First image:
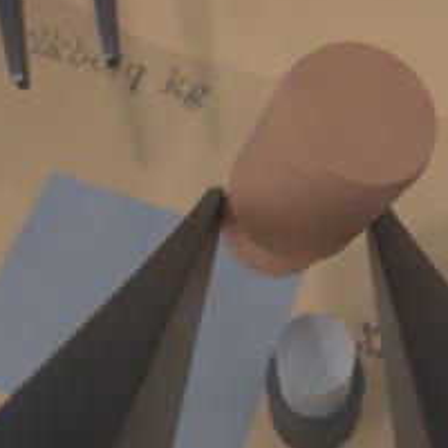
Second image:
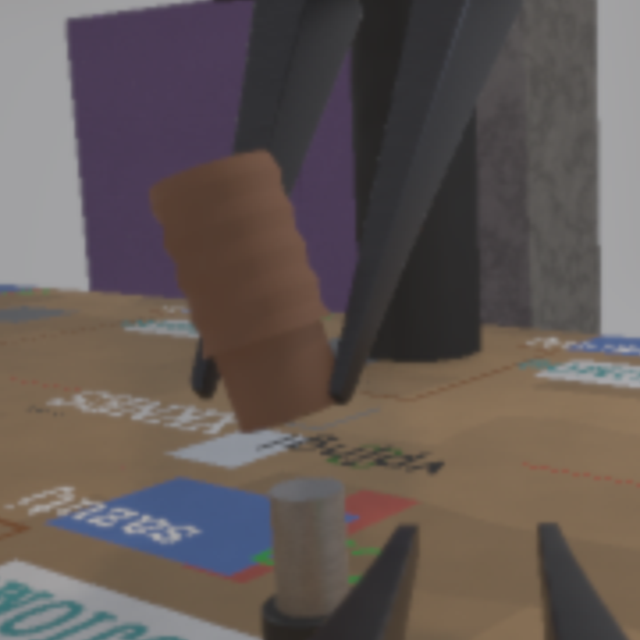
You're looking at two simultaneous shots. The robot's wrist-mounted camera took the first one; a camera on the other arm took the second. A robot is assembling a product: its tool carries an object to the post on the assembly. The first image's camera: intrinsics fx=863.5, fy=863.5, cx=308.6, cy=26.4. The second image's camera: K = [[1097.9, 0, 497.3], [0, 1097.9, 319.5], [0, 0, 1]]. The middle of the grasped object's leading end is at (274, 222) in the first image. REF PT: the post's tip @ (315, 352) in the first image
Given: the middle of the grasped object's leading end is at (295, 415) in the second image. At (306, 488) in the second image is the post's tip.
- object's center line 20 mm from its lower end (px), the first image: (305, 183)
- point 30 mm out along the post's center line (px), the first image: (315, 308)
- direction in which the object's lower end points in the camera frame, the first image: [-0.30, 0.52, 0.80]
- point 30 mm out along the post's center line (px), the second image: (298, 349)
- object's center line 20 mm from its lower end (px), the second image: (260, 315)
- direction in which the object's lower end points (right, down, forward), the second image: [0.32, 0.95, 0.06]
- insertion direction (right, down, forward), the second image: [0.03, 0.99, 0.16]
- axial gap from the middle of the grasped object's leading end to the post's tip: 21.0 mm
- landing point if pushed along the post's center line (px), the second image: (301, 521)
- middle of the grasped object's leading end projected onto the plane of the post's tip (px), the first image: (278, 259)

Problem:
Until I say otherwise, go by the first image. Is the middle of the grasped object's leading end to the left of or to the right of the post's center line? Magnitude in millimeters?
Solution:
6.4 mm left

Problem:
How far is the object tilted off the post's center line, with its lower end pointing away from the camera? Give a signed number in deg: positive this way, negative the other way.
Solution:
2

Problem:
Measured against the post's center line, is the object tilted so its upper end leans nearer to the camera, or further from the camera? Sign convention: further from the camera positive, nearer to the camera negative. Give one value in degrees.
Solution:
-2

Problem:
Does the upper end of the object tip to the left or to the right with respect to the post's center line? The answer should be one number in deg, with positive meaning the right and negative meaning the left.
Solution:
18

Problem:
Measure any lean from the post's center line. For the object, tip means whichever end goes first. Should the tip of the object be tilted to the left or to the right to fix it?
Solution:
The tip should be tilted to the right.

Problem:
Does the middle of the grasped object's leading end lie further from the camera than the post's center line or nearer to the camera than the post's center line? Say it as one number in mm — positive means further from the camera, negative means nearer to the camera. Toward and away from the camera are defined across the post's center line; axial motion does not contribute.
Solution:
19.3

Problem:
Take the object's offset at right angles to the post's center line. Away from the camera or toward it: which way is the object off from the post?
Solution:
away

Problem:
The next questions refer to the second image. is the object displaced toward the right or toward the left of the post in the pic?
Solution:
toward the left

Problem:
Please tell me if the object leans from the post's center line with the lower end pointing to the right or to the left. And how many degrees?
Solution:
15 deg right

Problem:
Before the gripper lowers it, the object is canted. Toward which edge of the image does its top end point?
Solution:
Left
